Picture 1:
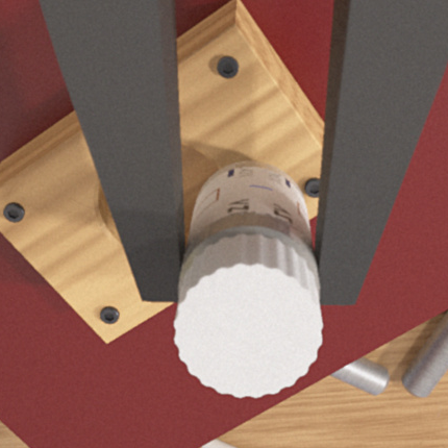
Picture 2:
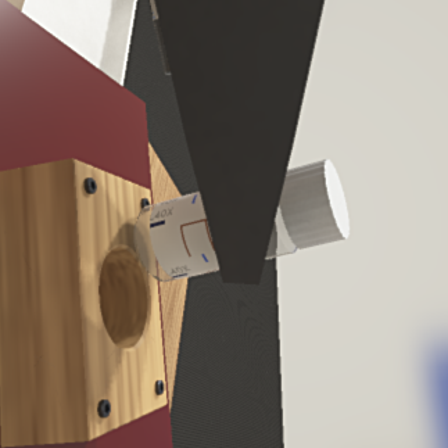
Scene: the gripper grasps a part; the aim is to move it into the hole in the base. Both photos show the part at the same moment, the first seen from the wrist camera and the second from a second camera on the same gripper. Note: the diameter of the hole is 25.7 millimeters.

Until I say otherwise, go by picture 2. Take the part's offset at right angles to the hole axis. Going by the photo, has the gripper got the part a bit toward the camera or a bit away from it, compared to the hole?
A bit away from the camera, 11 mm.

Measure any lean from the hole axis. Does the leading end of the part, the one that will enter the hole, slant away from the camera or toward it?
away

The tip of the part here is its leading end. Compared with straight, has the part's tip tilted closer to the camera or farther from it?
Farther from the camera.

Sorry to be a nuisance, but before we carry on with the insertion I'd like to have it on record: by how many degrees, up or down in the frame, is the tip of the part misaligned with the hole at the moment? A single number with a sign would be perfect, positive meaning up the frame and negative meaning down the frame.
-5°

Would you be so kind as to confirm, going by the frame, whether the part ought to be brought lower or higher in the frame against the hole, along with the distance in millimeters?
Lower, 13 mm

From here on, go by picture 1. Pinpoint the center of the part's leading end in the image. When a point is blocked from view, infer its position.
(250, 212)

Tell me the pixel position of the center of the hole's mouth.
(164, 204)

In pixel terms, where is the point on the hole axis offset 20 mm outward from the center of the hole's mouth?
(154, 253)

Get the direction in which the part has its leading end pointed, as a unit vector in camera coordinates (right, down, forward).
[-0.05, -0.37, 0.93]

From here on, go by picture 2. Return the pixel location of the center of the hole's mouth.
(127, 297)

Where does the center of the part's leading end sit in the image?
(152, 245)

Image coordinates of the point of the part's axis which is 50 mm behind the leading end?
(326, 201)

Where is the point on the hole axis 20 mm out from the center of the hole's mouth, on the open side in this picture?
(201, 288)

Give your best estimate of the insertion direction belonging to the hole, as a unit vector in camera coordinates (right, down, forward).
[-0.97, 0.14, 0.20]

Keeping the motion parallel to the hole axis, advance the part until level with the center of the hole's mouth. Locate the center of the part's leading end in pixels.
(140, 246)

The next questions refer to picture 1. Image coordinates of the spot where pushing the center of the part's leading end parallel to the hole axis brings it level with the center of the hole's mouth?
(250, 204)
